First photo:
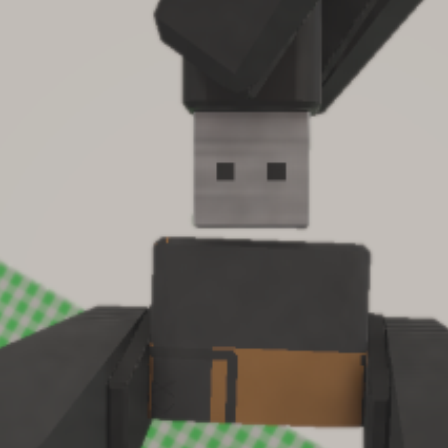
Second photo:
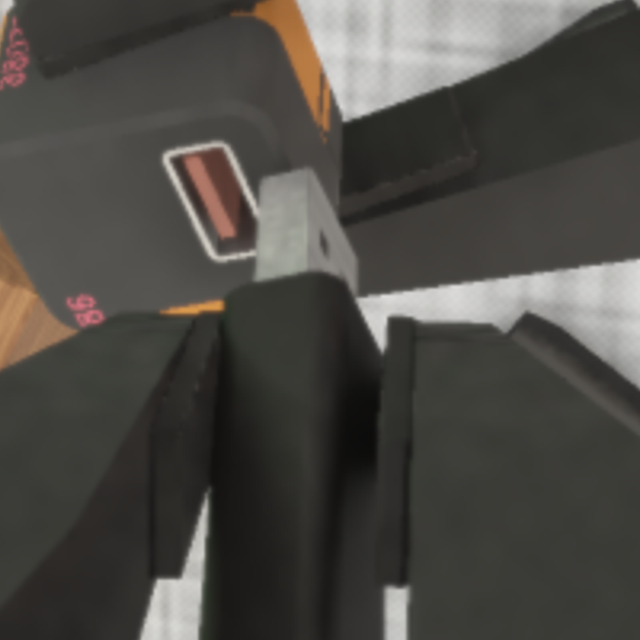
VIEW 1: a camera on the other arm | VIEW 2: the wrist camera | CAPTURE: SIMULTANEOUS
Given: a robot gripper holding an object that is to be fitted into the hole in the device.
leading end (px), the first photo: (251, 228)
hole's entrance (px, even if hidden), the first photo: (278, 242)
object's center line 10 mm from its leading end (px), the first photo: (252, 131)
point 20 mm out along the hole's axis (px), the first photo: (285, 57)
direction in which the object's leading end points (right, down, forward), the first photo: [-0.01, 1.00, 0.05]
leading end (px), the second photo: (309, 219)
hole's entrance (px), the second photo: (219, 202)
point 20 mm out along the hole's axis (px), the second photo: (198, 387)
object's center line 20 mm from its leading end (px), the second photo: (302, 410)
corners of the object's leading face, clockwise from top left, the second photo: (259, 176), (311, 165), (358, 260), (308, 270)
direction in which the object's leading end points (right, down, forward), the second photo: [0.02, -0.76, 0.65]
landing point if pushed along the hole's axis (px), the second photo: (310, 209)
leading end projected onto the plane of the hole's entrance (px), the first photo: (251, 238)

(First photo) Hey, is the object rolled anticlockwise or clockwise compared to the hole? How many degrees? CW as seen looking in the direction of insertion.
2.0° anticlockwise

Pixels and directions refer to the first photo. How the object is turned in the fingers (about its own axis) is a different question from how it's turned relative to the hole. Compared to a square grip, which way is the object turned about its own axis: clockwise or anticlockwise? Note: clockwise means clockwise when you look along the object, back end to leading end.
anticlockwise

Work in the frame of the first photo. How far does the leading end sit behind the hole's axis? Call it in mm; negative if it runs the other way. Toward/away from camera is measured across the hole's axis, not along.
-7.0

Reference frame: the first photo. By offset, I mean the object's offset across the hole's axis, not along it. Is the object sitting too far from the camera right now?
No

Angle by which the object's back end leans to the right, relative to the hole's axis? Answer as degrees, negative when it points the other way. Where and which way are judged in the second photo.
1.5

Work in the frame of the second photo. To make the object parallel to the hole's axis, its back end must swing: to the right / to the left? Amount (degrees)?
1.5° left
